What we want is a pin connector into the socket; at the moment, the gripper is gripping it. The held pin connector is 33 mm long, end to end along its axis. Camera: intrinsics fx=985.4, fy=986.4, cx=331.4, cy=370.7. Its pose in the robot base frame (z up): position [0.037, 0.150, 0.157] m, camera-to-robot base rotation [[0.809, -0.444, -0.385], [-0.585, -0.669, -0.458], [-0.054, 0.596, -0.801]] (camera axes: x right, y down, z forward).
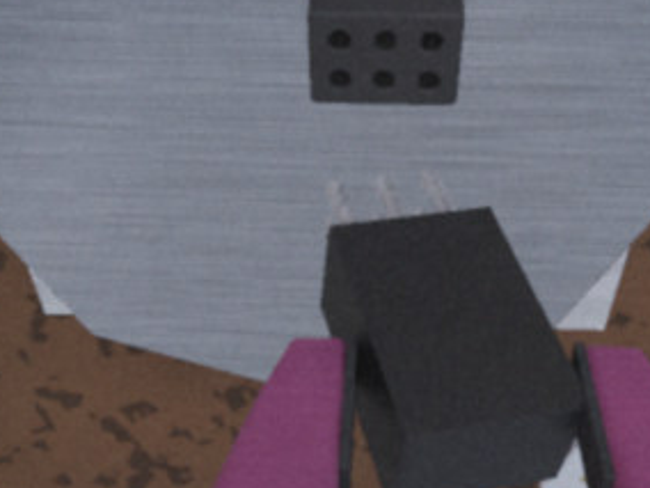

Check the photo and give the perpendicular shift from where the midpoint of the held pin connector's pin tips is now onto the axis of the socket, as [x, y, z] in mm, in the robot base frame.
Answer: [2.5, 3.3, 1.2]
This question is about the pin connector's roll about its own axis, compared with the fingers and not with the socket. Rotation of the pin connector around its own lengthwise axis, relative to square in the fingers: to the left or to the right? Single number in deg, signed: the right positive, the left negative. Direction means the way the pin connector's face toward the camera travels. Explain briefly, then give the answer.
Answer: Across its leading end, its midline runs from (325, 207) to (431, 195)
Square in the fingers, that would run from (325, 211) to (431, 190)
So it's rolled about 6° to the right
So: 6
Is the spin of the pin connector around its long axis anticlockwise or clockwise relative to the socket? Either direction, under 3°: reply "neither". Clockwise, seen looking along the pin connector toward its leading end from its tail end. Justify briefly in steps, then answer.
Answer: Across its leading end, its midline runs from (325, 207) to (431, 195)
Matched to the socket, that would run from (325, 211) to (431, 190)
So it's rolled about 6° clockwise
So: Clockwise
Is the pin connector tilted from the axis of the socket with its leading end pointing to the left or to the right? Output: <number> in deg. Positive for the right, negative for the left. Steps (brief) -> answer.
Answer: Leading end at (379, 201)
30 mm back along its center line: (476, 431)
If it were straight, that would be at (371, 439)
The difference has a component of 105.1 px to the right
At about 11.6 px/mm, that's 105.1 / 11.6 = 9.1 mm
Its tail end leans asin(9.1 / 30) = 18° that way, so its leading end points to the left
So: -18
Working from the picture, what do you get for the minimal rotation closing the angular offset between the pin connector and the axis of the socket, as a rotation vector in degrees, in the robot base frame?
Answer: [-10, -13, -5]
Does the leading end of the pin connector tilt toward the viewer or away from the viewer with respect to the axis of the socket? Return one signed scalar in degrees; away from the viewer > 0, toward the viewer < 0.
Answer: -1
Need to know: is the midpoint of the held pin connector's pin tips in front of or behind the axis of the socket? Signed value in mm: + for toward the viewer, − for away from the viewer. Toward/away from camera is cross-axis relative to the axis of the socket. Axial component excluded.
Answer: -4.3
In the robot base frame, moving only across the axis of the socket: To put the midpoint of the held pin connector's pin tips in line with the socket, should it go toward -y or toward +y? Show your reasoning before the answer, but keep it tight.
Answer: Move to the right ≈ 0.1 mm, along [0.81, -0.59, 0.00]
Move away from the viewer ≈ -4.3 mm, along [-0.56, -0.78, -0.27]
y: 0.1 × -0.59 + -4.3 × -0.78 = 3.3 mm
So: +y
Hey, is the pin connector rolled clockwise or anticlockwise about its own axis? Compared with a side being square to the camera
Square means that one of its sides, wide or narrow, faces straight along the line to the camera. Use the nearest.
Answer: Clockwise
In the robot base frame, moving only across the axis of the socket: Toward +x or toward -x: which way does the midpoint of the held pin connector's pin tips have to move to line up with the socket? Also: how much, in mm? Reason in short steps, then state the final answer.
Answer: Move to the right ≈ 0.1 mm, along [0.81, -0.59, 0.00]
Move away from the viewer ≈ -4.3 mm, along [-0.56, -0.78, -0.27]
x: 0.1 × 0.81 + -4.3 × -0.56 = 2.5 mm
So: +x, 2.5 mm
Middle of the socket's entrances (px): (384, 62)
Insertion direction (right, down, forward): [0.05, -0.79, 0.61]
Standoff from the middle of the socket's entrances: 18.1 mm
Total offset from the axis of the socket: 4.3 mm
